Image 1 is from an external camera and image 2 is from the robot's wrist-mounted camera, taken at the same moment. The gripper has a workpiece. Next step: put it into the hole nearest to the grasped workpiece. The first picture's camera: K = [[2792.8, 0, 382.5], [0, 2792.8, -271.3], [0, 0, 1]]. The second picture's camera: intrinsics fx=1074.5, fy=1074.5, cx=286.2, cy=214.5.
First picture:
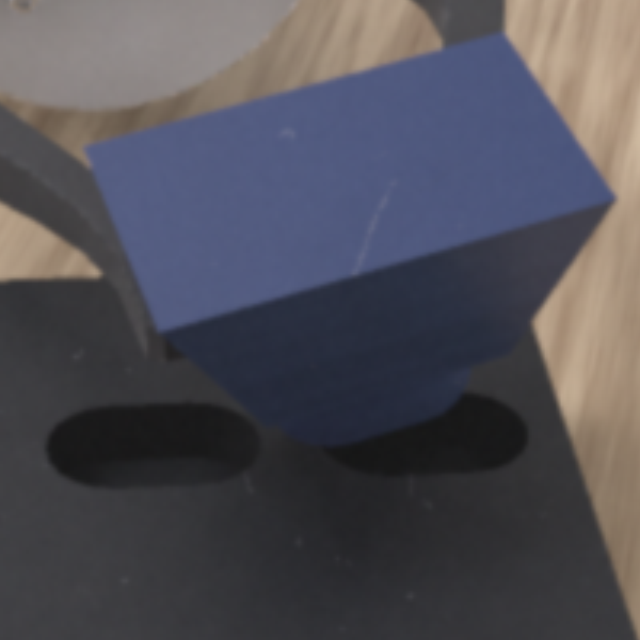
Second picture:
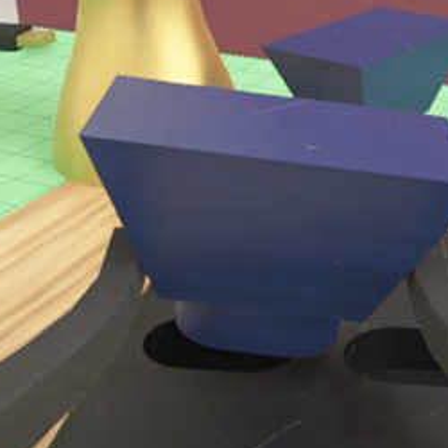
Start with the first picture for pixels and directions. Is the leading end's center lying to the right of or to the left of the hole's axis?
Left

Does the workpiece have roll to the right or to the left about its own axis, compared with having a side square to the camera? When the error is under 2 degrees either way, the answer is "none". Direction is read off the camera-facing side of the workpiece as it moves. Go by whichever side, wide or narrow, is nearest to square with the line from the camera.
Right
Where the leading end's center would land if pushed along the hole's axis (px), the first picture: x=366, y=420
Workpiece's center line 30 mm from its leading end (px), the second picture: x=279, y=156
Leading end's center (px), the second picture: x=256, y=330
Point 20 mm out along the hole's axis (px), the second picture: x=213, y=236

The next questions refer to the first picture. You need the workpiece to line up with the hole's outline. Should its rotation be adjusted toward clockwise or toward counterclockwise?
It should be adjusted toward clockwise.

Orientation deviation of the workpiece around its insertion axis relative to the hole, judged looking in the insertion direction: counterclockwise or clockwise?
counterclockwise
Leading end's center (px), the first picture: x=368, y=389

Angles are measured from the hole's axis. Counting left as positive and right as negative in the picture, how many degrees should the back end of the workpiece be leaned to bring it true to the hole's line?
-7°

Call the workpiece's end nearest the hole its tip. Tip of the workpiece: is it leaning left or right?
Right.

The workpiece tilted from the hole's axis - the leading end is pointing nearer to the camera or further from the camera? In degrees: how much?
Further, 8 degrees

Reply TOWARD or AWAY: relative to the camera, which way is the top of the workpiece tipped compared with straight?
TOWARD
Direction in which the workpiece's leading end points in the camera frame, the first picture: [0.09, 0.87, 0.48]
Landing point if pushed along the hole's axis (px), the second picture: x=257, y=354
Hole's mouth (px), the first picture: x=423, y=432

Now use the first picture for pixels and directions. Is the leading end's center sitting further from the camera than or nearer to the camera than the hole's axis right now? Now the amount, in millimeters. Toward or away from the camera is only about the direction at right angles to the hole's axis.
Further, 1.8 mm
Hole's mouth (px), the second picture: x=221, y=342

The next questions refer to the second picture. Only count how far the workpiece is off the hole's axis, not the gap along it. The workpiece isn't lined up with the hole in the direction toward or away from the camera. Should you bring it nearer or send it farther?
Farther

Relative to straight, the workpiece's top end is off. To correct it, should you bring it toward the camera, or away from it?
toward
